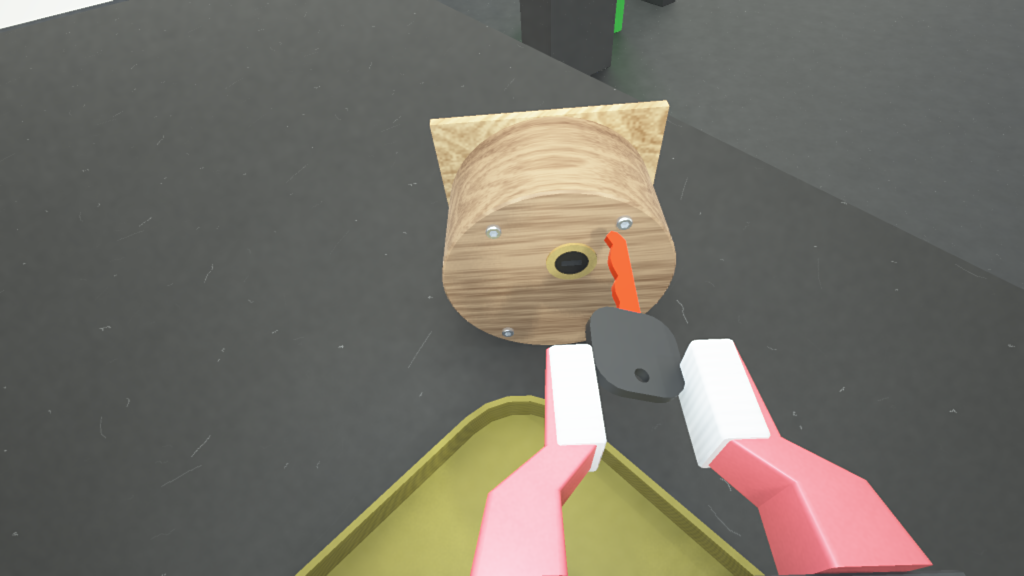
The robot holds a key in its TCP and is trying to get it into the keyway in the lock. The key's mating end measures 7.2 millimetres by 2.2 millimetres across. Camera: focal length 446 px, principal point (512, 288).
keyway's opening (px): (571, 263)
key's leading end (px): (612, 234)
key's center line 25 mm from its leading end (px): (623, 291)
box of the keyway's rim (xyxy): [561, 259, 581, 266]
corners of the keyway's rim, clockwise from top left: (561, 261), (581, 259), (581, 264), (561, 266)
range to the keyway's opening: 17.3 cm
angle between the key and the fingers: 3°
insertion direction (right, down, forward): [-0.02, -0.77, 0.64]
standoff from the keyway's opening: 9.7 mm
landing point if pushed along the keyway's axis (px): (608, 214)
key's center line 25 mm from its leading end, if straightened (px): (627, 292)
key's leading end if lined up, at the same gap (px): (574, 282)
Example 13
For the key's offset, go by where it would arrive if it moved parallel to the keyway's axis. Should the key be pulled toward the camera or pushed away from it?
pushed
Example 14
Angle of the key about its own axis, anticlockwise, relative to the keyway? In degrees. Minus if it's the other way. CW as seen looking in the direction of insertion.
-21
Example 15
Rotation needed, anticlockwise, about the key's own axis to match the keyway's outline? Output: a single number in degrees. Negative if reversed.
21
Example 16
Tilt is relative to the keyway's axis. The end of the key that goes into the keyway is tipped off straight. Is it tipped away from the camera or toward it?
away
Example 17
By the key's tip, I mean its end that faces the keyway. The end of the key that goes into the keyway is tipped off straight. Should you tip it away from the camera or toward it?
toward
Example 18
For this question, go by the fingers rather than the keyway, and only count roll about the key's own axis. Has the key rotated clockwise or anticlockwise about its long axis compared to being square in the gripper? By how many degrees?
clockwise, 19°
